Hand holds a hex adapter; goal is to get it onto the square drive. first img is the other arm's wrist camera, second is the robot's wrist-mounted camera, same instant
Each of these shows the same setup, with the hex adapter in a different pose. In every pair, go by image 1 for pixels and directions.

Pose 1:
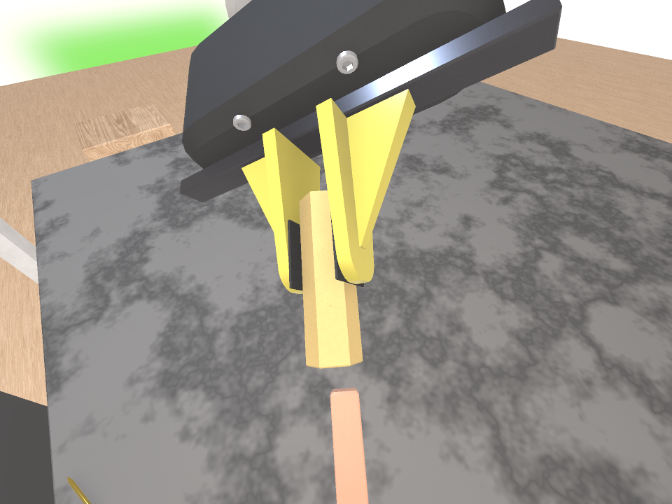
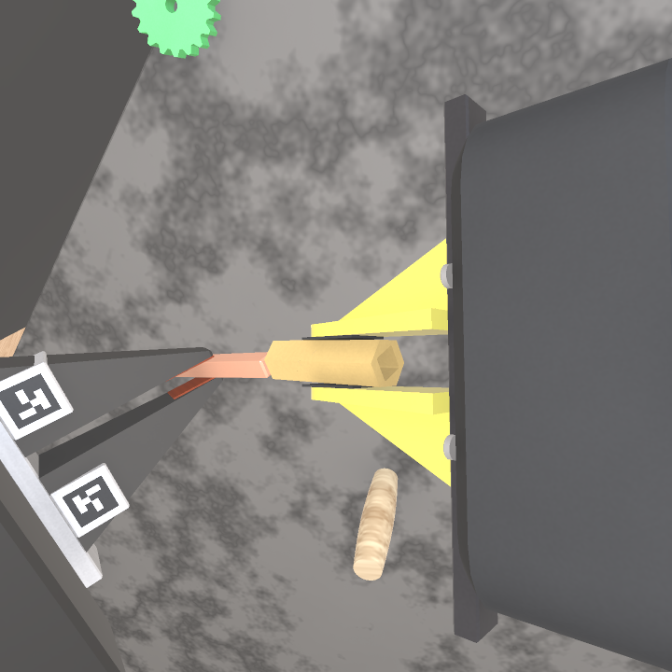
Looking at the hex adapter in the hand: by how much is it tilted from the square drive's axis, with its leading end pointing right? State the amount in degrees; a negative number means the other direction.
0
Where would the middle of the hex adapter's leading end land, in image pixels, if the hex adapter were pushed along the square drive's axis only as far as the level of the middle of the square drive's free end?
[336, 390]

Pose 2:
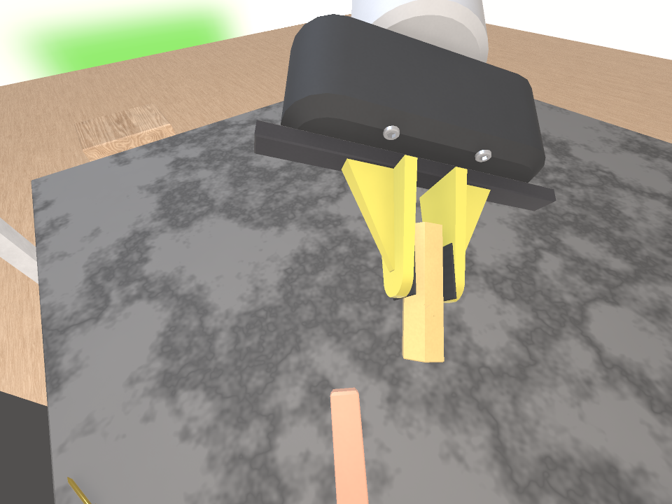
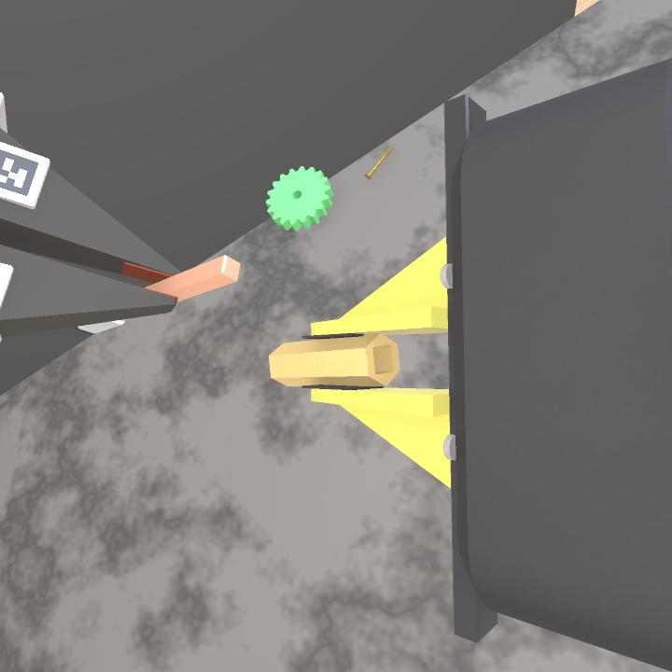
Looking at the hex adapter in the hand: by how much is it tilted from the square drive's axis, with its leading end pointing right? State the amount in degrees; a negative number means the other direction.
-9
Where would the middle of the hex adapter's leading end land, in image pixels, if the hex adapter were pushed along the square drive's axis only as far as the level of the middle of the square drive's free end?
[424, 373]

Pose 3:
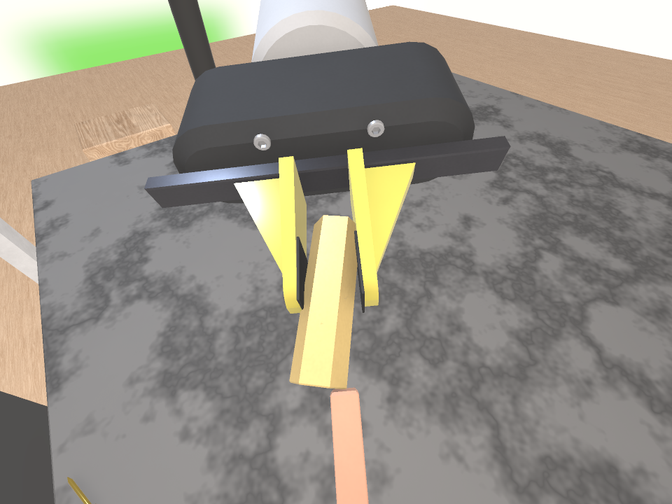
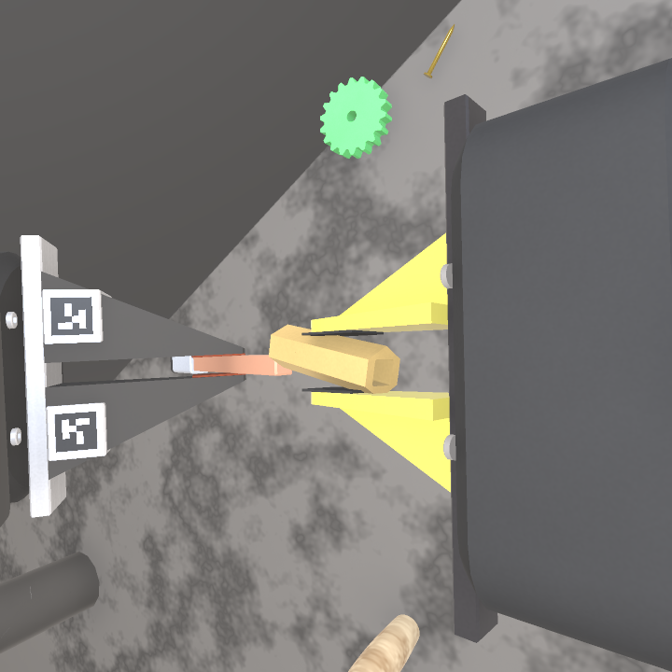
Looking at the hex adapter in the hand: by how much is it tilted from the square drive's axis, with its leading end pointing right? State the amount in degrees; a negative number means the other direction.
-11
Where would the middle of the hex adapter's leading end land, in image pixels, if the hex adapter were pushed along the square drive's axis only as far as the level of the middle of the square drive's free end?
[317, 392]

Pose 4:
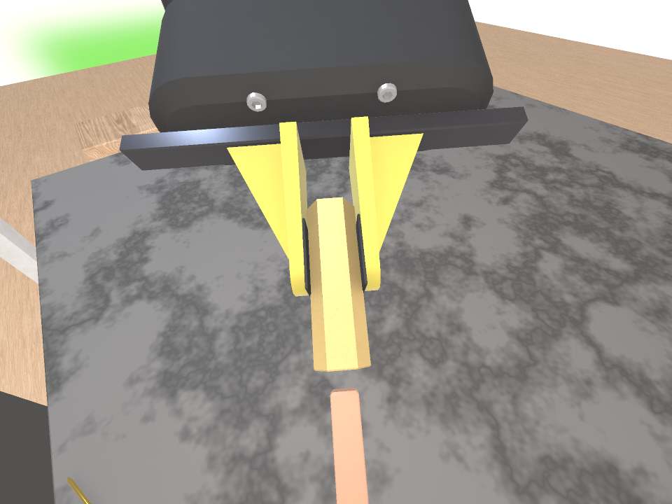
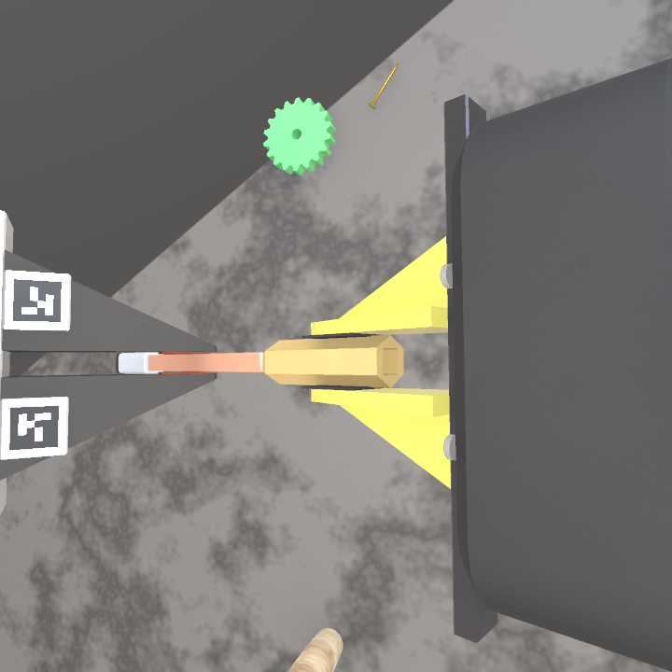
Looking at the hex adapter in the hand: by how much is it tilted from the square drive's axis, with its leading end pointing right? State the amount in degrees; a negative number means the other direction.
0
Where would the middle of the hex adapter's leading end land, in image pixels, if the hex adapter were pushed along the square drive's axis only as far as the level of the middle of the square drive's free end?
[344, 389]

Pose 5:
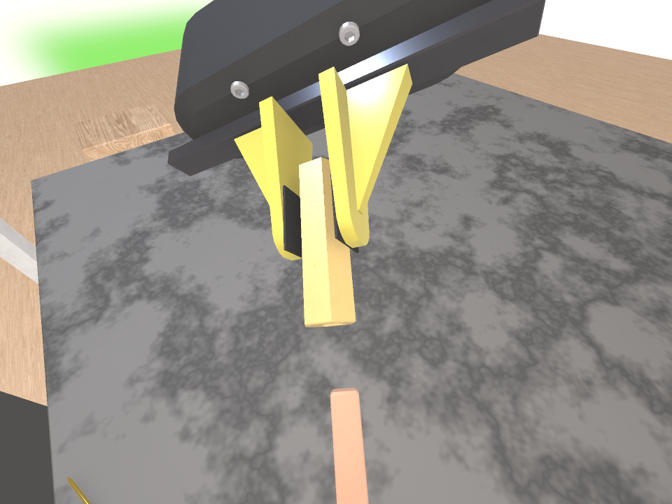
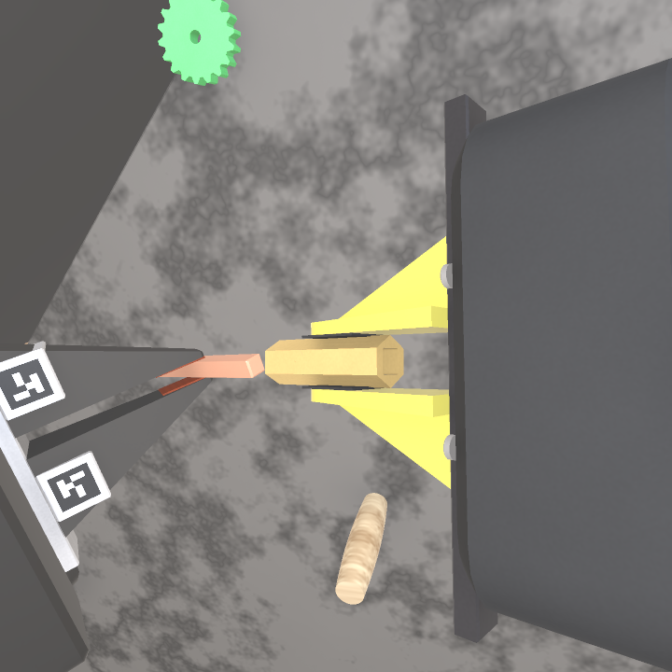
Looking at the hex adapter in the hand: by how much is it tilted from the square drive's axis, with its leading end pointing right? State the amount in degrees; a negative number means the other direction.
0
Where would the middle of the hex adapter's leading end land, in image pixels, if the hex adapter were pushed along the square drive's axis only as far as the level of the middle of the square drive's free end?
[333, 392]
